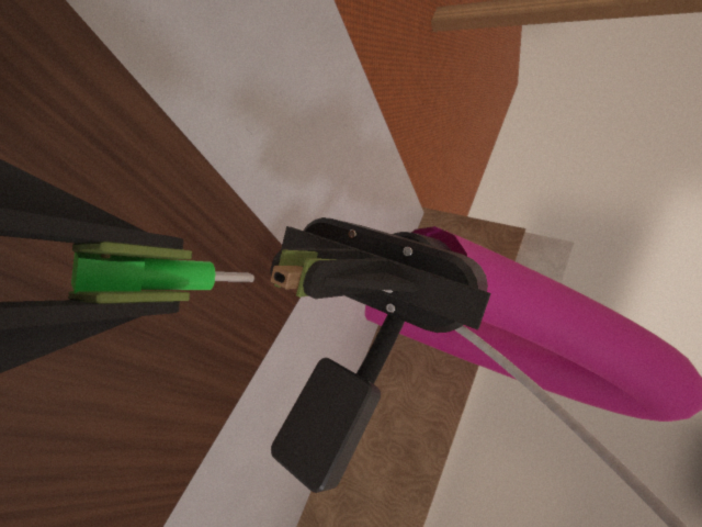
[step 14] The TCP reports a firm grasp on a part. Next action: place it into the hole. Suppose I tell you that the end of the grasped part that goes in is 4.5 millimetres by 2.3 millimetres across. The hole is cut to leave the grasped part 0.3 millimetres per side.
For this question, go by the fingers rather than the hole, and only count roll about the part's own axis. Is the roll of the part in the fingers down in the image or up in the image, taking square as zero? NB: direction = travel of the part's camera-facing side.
down
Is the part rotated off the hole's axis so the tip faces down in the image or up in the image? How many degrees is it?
down, 3.7 deg
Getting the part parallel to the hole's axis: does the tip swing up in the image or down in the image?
up
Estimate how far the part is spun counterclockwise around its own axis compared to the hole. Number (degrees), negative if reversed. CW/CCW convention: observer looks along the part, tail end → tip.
3.6
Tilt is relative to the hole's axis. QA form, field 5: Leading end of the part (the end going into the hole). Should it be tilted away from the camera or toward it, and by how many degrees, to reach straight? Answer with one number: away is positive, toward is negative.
13.0°
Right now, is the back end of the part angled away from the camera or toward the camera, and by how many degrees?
Away from the camera, 13.0 degrees
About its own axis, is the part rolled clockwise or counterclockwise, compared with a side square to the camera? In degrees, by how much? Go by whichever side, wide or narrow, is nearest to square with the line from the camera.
clockwise, 14.2 deg
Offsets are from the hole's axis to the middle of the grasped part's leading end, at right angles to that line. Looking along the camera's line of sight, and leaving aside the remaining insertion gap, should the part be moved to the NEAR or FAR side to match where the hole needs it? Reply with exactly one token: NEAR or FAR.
NEAR
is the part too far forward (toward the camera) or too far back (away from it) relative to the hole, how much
too far back, 3.3 mm
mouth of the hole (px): (279, 277)
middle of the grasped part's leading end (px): (251, 277)
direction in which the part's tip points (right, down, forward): [0.70, 0.06, 0.72]
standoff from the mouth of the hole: 0.0097 m
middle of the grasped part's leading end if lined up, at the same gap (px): (258, 278)
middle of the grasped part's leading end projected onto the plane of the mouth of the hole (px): (272, 276)
